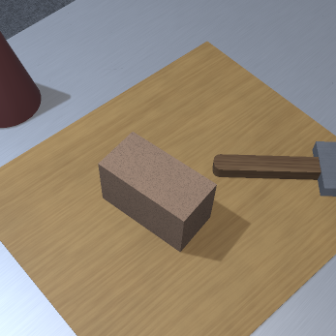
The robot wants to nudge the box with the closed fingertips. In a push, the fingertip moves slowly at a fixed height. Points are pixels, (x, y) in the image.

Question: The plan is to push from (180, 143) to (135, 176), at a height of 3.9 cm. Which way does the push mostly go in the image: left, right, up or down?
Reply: left

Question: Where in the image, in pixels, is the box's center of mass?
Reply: (156, 191)

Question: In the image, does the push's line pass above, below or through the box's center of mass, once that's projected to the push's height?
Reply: Above it

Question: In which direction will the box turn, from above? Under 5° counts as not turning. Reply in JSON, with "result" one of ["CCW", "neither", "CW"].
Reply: {"result": "CCW"}
